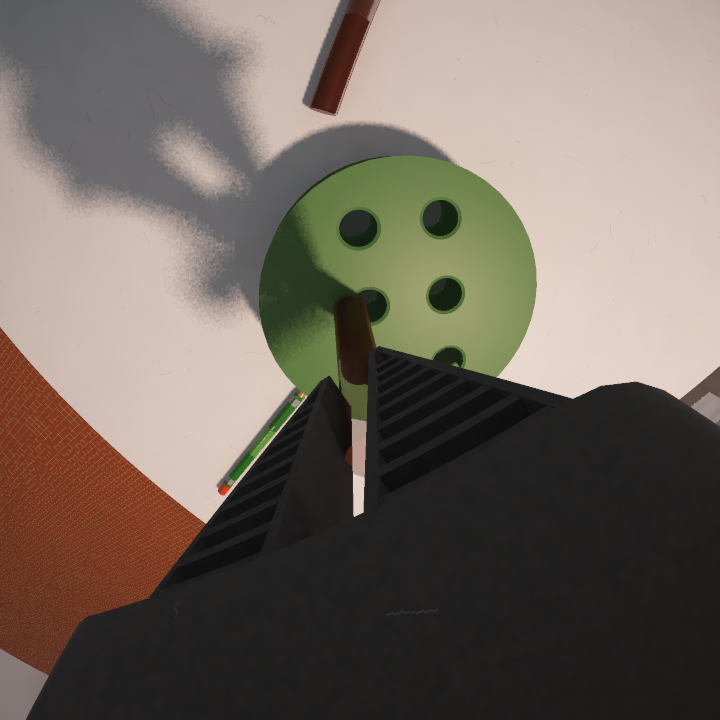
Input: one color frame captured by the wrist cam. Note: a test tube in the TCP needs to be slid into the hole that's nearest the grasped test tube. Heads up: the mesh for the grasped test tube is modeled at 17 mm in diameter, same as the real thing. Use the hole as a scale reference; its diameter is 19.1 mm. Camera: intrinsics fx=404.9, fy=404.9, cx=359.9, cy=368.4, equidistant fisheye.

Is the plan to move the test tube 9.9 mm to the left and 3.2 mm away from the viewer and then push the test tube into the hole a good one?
No. That move goes the wrong way. Swing the test tube's rear end 2.1 degrees to the right, pivoting on its tip. Move the test tube 9.9 mm to the right and 3.2 mm away from the viewer. Then push it straight in.
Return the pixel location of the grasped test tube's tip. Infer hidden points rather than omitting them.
[349, 307]
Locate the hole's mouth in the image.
[369, 306]
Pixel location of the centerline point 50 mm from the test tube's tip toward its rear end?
[357, 354]
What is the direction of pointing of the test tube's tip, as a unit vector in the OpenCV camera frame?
[-0.09, -0.52, 0.85]
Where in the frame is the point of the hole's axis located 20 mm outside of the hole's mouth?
[374, 321]
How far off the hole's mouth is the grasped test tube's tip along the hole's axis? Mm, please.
0.5 mm
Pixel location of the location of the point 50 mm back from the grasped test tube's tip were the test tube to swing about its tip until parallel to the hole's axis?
[360, 350]
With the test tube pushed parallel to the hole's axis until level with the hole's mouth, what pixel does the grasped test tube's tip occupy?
[349, 307]
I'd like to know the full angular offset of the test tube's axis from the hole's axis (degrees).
2.6 degrees
